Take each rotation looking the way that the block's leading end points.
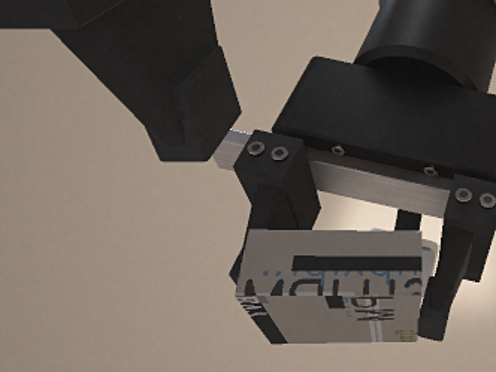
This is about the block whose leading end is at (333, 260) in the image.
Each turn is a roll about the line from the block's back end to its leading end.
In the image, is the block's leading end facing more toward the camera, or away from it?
toward
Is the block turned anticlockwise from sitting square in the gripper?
no
